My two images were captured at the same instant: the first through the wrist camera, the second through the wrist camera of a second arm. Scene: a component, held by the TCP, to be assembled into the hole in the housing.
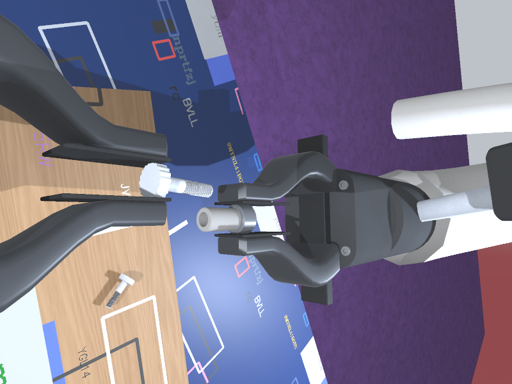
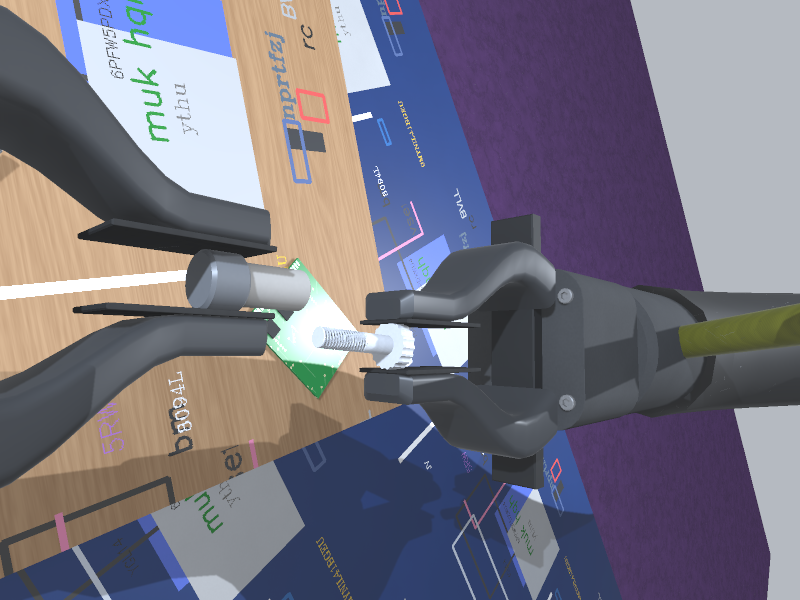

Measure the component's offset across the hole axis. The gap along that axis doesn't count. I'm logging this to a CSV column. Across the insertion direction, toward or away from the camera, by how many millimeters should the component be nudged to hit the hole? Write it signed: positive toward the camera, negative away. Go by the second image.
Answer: -6
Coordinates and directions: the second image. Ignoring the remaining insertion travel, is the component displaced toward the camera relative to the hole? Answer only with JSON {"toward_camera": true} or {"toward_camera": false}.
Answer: {"toward_camera": true}
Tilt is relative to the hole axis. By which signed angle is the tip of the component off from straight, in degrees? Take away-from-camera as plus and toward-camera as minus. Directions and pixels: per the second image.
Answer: +3°
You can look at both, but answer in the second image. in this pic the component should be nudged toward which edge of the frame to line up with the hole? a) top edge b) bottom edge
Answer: a
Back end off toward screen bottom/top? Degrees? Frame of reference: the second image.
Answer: Toward screen bottom, 4°
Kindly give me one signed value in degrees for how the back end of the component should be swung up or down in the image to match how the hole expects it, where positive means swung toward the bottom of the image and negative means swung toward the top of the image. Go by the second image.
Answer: -4°
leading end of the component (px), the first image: (208, 191)
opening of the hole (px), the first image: (203, 219)
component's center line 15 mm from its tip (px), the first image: (175, 185)
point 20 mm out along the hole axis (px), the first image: (156, 220)
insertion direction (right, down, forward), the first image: [0.68, 0.05, 0.73]
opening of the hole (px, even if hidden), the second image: (299, 290)
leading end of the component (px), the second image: (317, 336)
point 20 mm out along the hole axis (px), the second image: (363, 297)
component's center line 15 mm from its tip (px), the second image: (368, 343)
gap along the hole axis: 0.2 cm
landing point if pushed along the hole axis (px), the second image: (312, 336)
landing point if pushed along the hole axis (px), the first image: (211, 191)
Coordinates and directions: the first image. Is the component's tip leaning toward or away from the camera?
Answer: It's leaning away from the camera.
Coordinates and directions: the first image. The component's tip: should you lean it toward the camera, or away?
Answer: toward
